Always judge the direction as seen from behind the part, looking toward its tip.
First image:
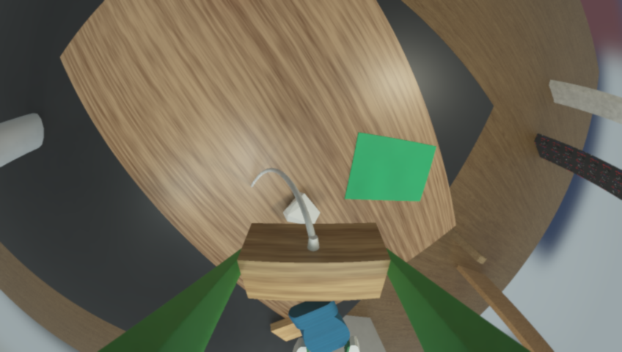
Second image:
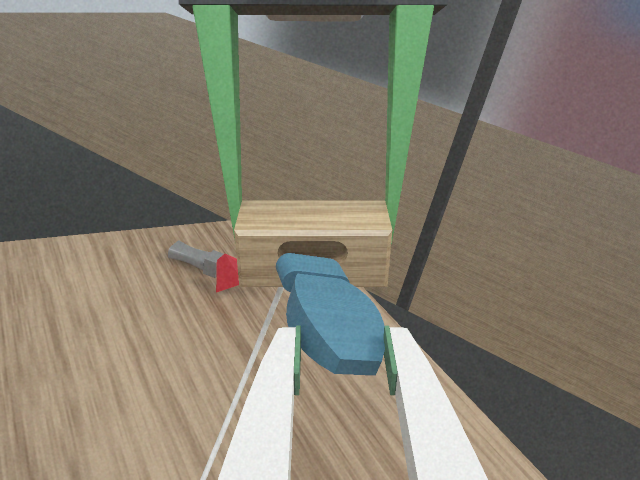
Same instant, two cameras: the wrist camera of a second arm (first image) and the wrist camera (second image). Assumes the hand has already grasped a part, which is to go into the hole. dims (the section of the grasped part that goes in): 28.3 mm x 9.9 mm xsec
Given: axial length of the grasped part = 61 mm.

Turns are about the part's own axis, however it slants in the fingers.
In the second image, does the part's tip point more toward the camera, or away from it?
Away
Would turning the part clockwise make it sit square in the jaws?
No
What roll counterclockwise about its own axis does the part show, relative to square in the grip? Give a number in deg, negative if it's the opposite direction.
-18
